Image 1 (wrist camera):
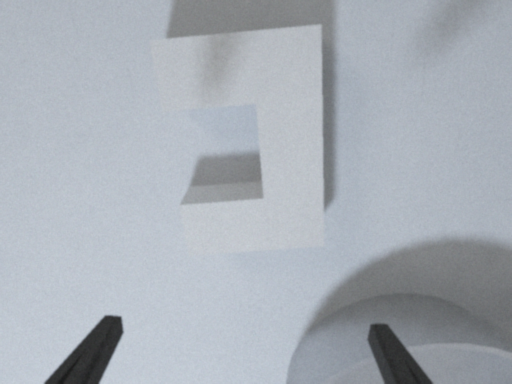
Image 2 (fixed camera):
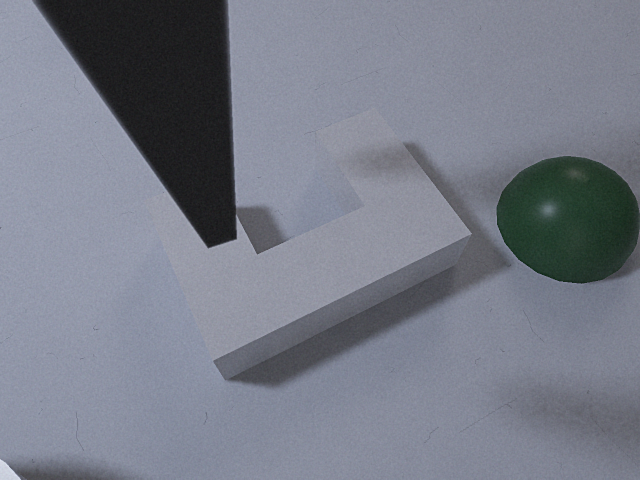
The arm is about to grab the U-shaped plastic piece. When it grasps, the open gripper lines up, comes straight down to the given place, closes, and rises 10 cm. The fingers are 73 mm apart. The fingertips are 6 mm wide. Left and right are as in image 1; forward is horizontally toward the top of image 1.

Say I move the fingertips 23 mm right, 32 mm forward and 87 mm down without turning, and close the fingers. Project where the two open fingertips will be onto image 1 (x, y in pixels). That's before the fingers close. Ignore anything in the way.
[222, 146] and [368, 152]

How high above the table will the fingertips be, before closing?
14 mm

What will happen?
It's held firmly, and lifts cleanly.

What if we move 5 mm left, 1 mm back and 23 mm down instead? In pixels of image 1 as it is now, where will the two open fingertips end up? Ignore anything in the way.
[133, 279] and [334, 285]

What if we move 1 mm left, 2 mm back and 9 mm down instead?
[129, 310] and [354, 317]

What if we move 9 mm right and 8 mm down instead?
[159, 305] and [387, 312]

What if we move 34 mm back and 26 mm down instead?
[158, 344] and [338, 349]
